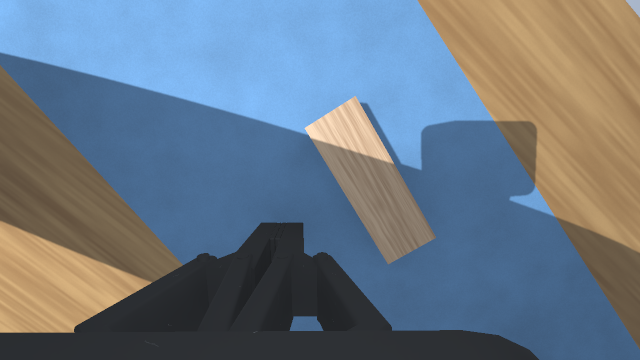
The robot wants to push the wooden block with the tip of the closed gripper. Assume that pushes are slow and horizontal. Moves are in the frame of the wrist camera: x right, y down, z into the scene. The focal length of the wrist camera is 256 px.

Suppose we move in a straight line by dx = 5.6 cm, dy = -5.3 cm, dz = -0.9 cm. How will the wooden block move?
It slides, and turns clockwise by about 30° (seen from above).
